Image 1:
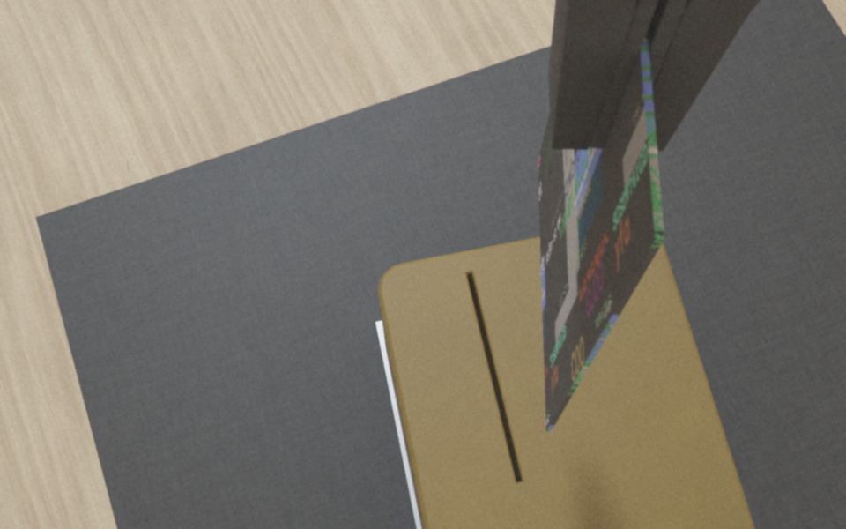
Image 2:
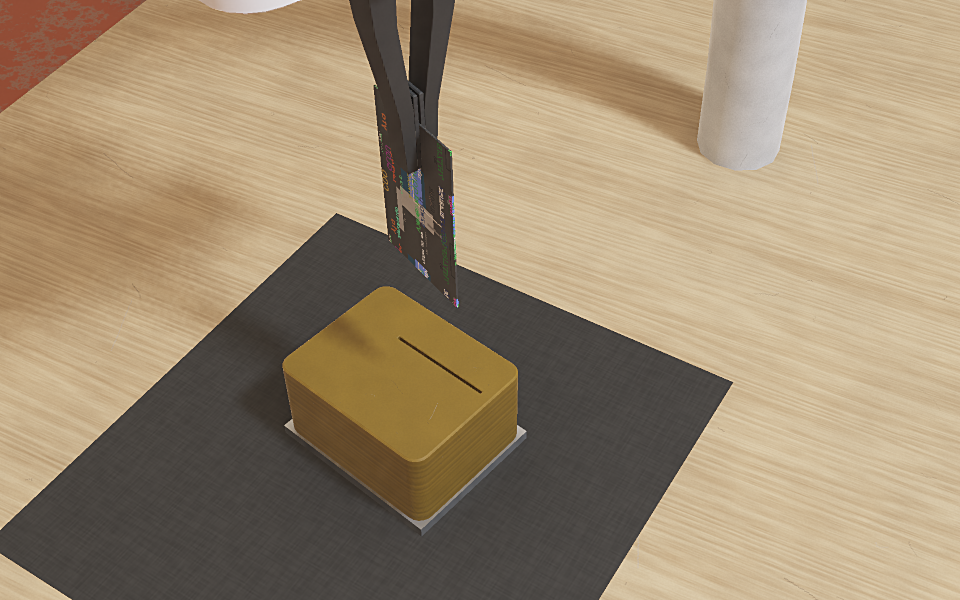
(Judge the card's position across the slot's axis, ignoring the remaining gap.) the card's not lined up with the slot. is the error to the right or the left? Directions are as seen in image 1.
to the right
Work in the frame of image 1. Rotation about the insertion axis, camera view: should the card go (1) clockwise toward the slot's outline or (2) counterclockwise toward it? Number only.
2
